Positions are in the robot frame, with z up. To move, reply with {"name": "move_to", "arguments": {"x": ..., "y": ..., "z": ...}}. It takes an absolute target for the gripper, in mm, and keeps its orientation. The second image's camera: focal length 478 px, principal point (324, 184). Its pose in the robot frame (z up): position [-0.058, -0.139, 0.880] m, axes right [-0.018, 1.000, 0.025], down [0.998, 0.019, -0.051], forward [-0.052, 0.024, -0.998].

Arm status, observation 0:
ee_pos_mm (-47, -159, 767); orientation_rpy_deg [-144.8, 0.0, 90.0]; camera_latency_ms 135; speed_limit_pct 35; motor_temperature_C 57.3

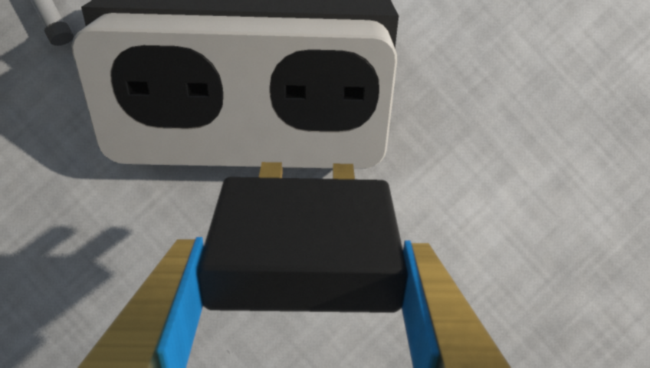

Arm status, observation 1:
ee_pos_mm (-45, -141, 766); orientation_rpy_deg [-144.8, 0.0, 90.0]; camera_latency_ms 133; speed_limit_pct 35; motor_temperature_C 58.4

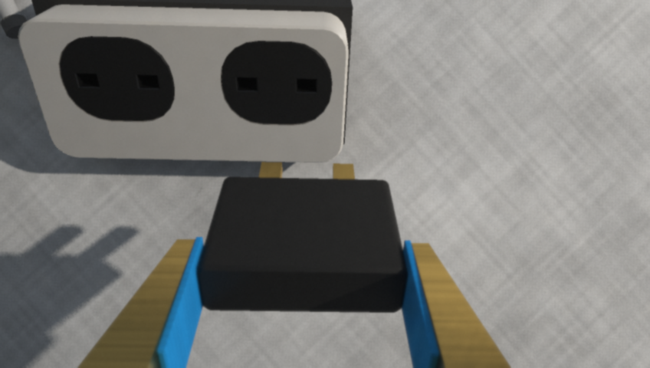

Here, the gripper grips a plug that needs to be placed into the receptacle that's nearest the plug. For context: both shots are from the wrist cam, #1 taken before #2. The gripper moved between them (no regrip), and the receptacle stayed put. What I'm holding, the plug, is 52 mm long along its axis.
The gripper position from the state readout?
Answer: (-45, -141, 766)
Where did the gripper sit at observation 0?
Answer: (-47, -159, 767)
